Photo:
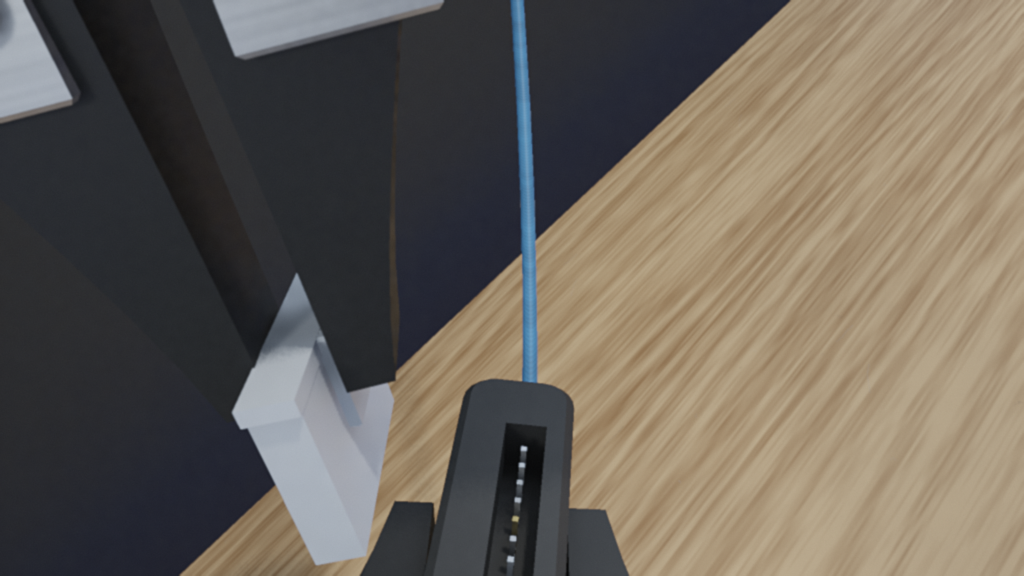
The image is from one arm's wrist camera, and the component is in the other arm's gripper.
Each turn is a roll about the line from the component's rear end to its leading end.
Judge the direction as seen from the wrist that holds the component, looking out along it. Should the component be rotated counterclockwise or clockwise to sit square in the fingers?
counterclockwise
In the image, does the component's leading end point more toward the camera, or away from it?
away
